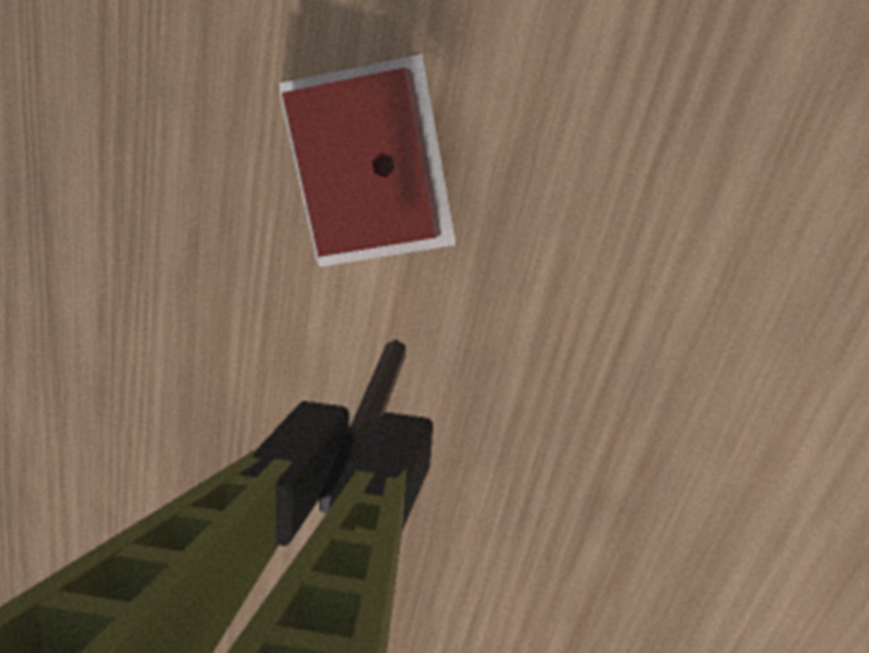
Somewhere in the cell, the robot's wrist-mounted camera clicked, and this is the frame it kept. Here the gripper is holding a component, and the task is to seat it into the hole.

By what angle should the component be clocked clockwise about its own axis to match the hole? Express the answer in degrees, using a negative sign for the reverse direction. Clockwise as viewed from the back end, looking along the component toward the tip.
-16
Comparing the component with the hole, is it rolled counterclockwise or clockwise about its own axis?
clockwise
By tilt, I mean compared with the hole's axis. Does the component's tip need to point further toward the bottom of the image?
Yes
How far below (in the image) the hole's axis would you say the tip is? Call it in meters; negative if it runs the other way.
+0.0333
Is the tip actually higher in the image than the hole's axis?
no
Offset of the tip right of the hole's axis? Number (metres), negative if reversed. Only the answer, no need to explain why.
+0.0081
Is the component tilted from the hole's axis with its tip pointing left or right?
left
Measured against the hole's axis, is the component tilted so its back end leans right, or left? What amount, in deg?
3 degrees right
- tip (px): (396, 349)
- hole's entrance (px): (383, 165)
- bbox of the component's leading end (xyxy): [385, 338, 406, 359]
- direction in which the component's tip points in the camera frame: [0.08, -0.46, 0.88]
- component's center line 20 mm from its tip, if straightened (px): (369, 377)
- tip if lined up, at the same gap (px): (347, 169)
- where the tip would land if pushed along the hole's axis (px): (423, 320)
